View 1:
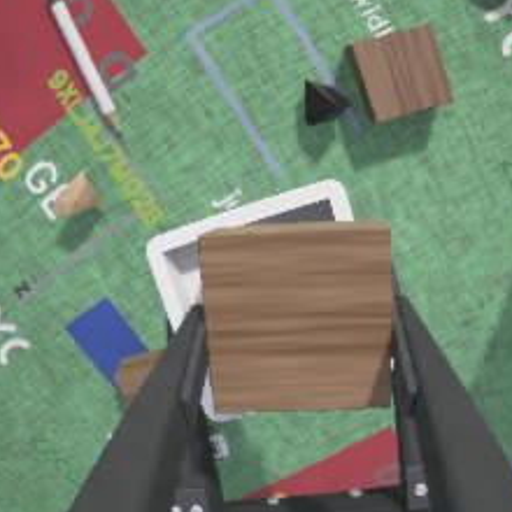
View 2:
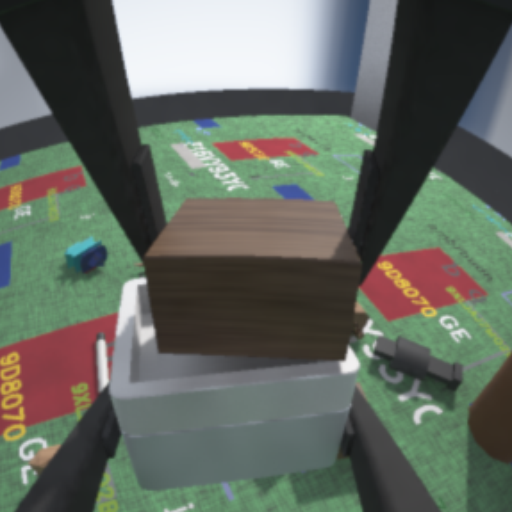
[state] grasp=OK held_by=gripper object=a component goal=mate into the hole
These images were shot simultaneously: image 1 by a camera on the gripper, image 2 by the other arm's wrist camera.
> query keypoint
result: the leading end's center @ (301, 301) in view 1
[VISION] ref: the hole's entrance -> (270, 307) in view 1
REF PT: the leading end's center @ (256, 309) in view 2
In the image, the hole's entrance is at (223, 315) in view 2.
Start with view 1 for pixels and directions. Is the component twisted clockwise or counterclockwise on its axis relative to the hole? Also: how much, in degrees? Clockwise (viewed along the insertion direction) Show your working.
Across its leading end, its midline runs from (225, 305) to (378, 299)
Matched to the hole, that would run from (229, 323) to (375, 280)
So it's rolled about 15° clockwise
=> Clockwise, 15 deg

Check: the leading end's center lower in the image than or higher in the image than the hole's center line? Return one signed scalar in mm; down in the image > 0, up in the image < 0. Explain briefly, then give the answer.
Leading end at (301, 301), hole at (270, 307)
Gap along the axis ≈ 1.4 mm
Pushed straight in, it lands at (301, 300)
Its miss has a component of 7.2 px up in the image
Scale that way ≈ 3.48 px/mm
Offset = 7.2 / 3.48 = 2.1 mm
=> -2.1

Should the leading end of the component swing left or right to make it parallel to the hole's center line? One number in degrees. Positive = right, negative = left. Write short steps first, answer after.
Leading end at (301, 301)
20 mm back along its center line: (298, 319)
If it were straight, that would be at (299, 318)
The difference has a component of 1.1 px left
At about 4.14 px/mm, that's 1.1 / 4.14 = 0.3 mm
Its back end leans asin(0.3 / 20) = 1° that way, so its leading end points right
=> -1

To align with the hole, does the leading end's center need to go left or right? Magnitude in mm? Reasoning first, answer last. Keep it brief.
Leading end at (301, 301), hole at (270, 307)
Gap along the axis ≈ 1.4 mm
Pushed straight in, it lands at (301, 300)
Its miss has a component of 31.1 px right
Scale that way ≈ 3.55 px/mm
Offset = 31.1 / 3.55 = 8.8 mm
=> Left, 8.8 mm
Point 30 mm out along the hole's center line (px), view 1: (260, 335)
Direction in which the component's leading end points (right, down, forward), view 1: [0.04, -0.29, 0.96]
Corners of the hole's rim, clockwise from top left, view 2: (137, 284), (287, 271), (340, 360), (129, 383)
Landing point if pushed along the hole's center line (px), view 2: (256, 313)
